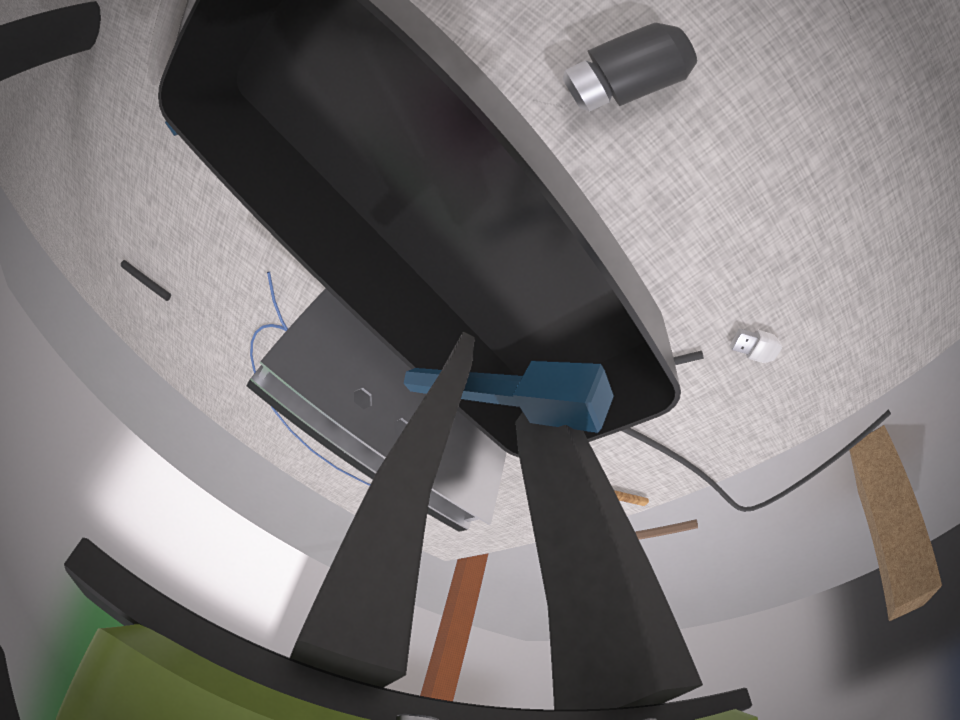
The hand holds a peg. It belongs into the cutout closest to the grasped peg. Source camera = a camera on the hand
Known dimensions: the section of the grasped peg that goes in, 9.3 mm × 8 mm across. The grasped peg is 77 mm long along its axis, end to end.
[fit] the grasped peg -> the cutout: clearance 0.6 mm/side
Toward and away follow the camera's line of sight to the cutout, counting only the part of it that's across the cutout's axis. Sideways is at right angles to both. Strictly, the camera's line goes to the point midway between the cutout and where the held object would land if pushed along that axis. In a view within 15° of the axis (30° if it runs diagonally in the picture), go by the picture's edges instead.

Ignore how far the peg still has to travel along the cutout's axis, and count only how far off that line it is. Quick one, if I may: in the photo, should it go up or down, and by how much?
Up, 6 mm

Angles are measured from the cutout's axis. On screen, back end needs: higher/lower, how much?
Higher, 25°
